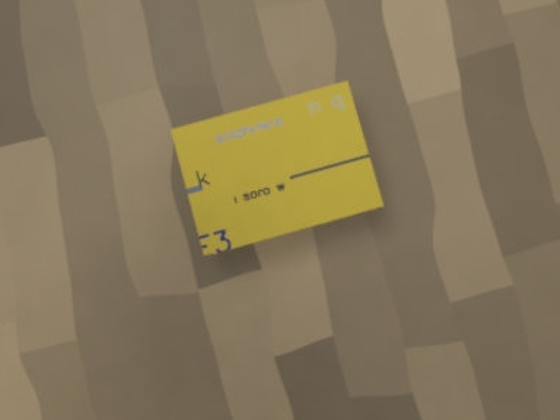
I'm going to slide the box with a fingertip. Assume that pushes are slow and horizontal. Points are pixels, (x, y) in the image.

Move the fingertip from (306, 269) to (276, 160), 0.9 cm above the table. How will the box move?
It slides along with almost no turn.
